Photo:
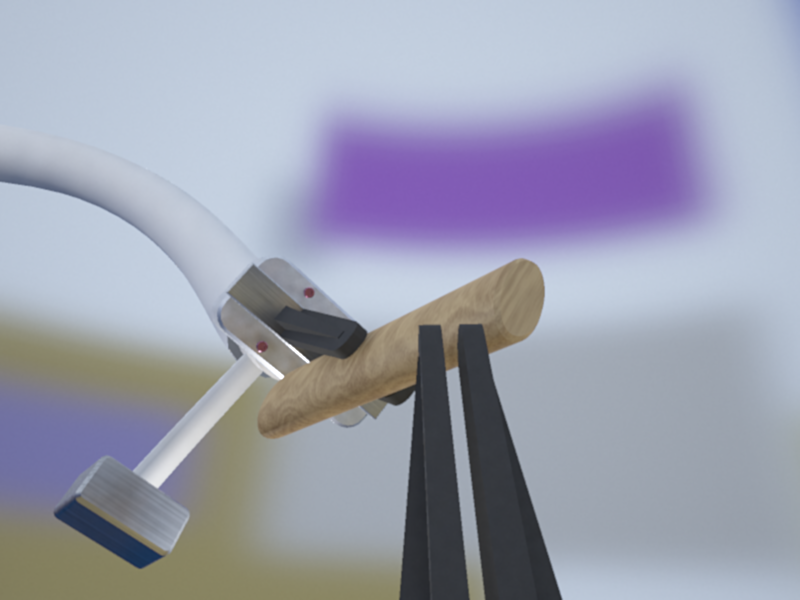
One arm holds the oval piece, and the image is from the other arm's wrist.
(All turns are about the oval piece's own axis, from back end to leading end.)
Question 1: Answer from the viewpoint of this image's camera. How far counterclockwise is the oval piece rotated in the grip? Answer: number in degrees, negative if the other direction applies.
-13
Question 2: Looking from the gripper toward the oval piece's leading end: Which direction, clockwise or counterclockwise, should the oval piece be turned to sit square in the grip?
Clockwise
